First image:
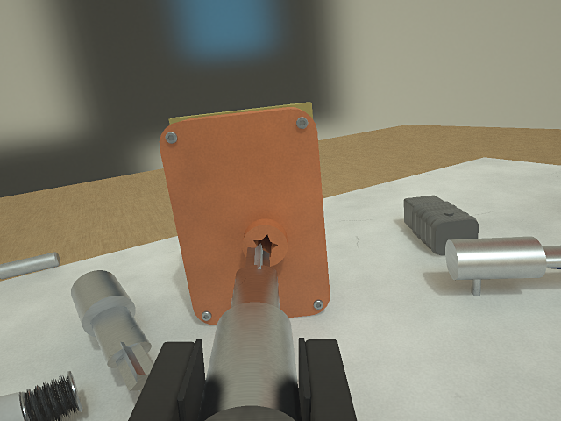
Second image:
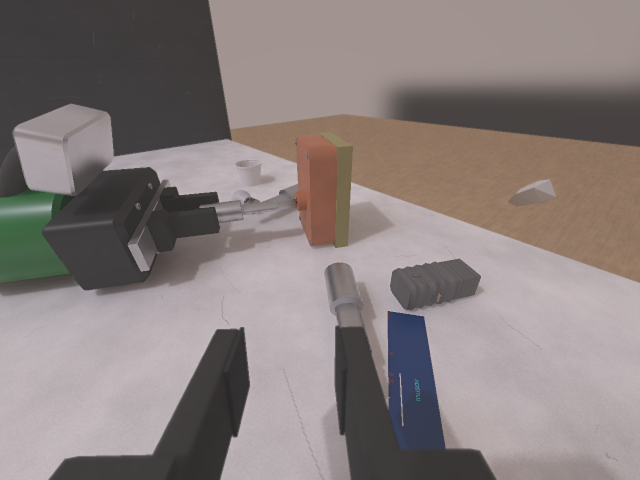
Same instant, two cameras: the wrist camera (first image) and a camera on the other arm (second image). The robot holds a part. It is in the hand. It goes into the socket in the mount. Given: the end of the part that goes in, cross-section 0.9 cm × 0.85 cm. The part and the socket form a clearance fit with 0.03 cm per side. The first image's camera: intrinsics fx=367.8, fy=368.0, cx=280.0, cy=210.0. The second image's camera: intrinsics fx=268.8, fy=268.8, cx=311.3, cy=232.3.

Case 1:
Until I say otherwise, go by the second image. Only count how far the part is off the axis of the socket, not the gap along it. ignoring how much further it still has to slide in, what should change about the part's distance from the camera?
make it closer

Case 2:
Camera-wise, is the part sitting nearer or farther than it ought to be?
farther

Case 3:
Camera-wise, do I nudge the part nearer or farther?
nearer

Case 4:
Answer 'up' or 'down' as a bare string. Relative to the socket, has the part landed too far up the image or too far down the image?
down

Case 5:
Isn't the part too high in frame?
No
